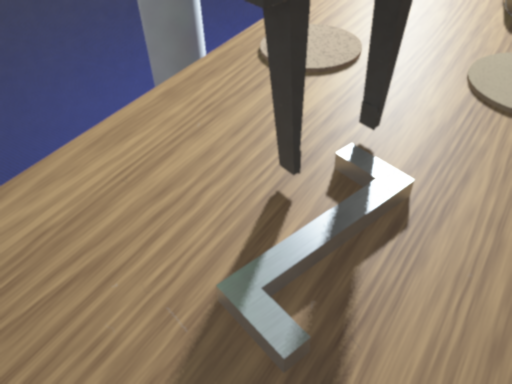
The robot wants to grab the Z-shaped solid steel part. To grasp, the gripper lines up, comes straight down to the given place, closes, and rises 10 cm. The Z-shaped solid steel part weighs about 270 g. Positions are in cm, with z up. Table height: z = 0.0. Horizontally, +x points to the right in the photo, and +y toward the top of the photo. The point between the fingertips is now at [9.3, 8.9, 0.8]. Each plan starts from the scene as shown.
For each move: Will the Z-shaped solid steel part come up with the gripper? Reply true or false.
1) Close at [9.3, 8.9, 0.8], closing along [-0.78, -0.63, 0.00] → false
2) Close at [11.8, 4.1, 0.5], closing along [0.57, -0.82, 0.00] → false
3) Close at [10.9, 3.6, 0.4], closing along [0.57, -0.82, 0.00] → true
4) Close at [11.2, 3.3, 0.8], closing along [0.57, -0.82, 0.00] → true
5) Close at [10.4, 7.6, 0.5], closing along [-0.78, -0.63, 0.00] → true
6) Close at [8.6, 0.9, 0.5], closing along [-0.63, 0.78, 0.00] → true
